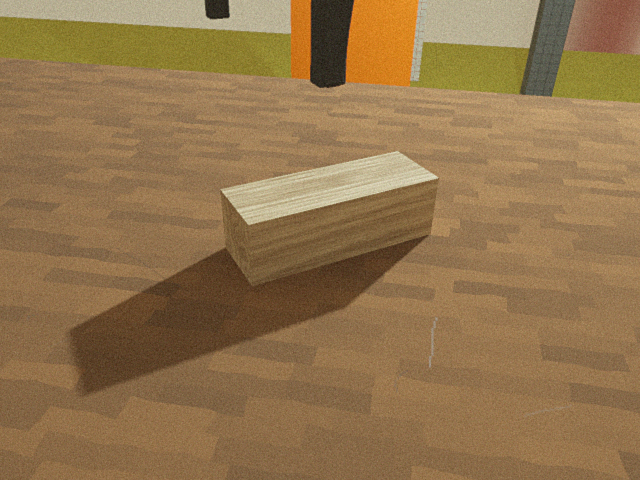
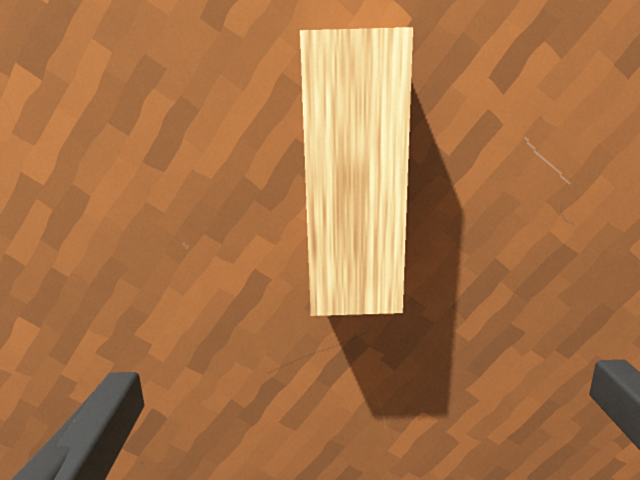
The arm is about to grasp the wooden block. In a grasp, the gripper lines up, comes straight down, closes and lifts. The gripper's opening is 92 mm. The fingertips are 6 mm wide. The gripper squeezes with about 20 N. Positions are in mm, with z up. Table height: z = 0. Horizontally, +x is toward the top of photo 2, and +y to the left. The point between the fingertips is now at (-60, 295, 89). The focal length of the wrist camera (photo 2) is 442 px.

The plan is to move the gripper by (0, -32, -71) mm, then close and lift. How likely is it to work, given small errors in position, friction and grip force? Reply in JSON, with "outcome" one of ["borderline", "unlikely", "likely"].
{"outcome": "borderline"}
